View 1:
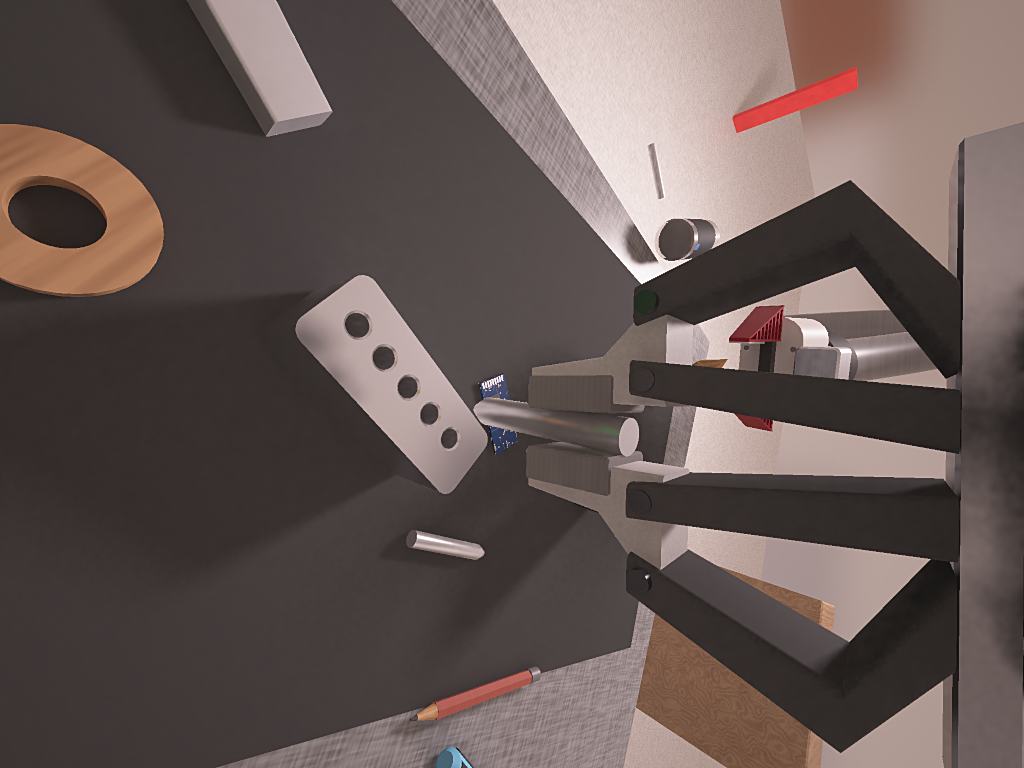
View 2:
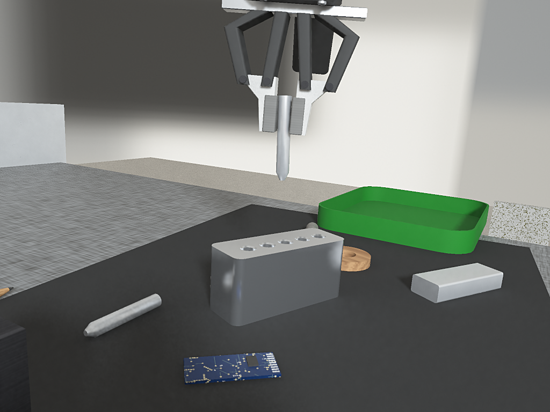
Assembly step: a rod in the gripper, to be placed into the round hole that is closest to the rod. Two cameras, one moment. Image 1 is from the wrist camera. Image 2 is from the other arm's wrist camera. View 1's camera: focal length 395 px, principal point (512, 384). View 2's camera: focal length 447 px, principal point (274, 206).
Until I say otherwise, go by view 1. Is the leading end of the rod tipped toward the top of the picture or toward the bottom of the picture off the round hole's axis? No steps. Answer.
up

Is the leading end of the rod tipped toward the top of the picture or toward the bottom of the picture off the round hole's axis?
up
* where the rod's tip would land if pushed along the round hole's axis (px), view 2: (278, 241)
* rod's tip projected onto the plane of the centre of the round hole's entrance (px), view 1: (409, 400)
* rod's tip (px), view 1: (477, 409)
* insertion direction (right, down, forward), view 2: [-0.06, 0.97, 0.22]

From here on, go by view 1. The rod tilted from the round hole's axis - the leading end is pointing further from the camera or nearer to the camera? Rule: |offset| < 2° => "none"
none
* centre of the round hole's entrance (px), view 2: (285, 241)
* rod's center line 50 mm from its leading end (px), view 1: (613, 434)
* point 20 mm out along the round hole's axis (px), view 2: (287, 213)
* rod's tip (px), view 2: (282, 180)
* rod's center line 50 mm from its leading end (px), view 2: (284, 102)
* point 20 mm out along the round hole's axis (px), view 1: (438, 390)
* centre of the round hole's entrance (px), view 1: (409, 387)
